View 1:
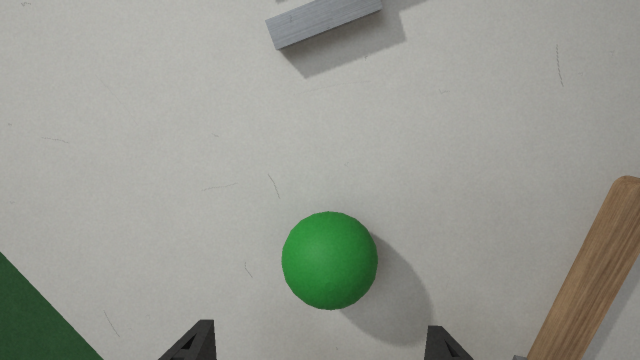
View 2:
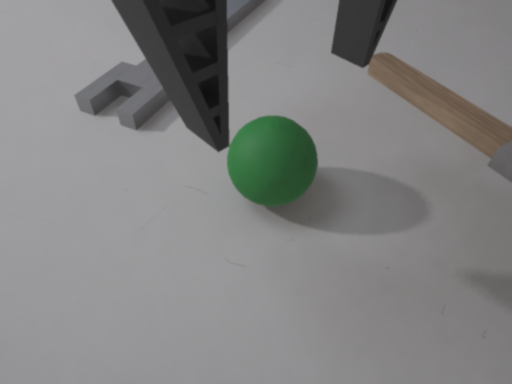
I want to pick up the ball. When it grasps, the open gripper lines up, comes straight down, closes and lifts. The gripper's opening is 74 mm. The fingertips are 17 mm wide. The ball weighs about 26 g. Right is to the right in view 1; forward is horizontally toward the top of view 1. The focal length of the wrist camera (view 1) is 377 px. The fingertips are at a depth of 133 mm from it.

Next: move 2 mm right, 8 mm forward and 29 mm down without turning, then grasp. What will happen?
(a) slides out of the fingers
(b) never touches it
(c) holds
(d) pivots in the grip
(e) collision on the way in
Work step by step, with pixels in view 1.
Open fingertips: (238, 275) and (415, 279)
Their height above the table: 37 mm
Way in: clear.
The fingers overlap it by 7 mm from their tips.
They meet a corner or a slope.
That's too steep for friction to hold.
Answer: a

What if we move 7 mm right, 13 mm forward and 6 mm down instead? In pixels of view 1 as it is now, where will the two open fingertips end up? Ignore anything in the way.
(236, 298) and (444, 304)

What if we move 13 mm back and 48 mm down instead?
(245, 292) and (398, 296)

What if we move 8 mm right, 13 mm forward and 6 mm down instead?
(237, 300) and (445, 305)

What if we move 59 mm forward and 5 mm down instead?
(204, 176) and (437, 182)

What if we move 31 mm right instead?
(302, 341) and (514, 346)
